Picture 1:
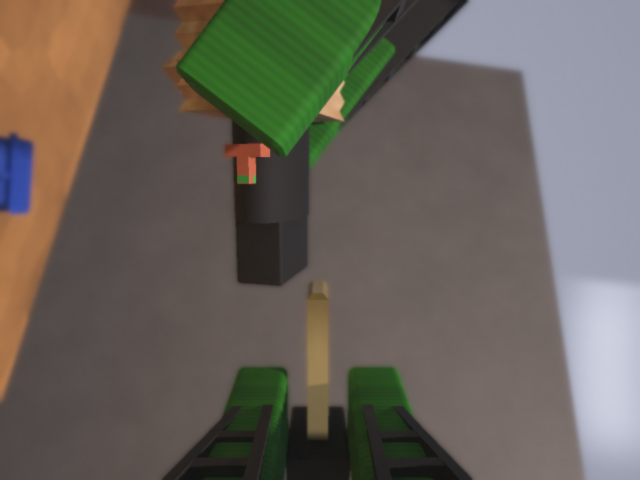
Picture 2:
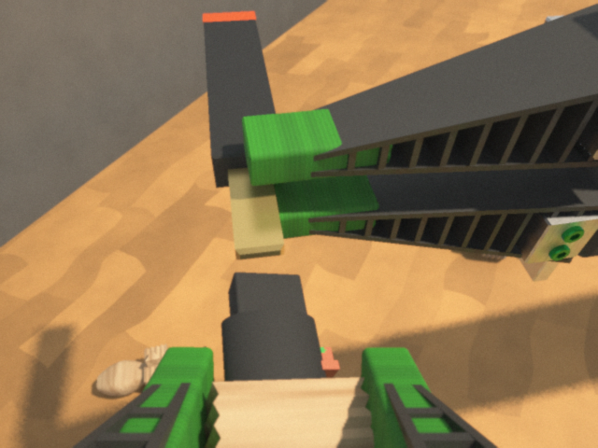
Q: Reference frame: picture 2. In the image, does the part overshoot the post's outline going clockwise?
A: Yes.

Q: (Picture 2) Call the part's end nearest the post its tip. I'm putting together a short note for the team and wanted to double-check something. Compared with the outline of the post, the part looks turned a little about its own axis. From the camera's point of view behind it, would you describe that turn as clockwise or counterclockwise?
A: Clockwise

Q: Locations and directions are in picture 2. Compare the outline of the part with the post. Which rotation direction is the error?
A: Clockwise

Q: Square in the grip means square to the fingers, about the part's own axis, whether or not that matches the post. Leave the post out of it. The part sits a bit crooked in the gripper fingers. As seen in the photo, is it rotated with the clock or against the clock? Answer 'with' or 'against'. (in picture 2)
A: with

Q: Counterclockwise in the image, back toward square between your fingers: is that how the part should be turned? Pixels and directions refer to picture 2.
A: Yes

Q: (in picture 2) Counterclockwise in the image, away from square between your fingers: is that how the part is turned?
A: No

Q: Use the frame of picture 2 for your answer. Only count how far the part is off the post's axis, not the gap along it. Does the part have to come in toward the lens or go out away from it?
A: in

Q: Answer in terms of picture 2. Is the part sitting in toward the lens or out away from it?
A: out
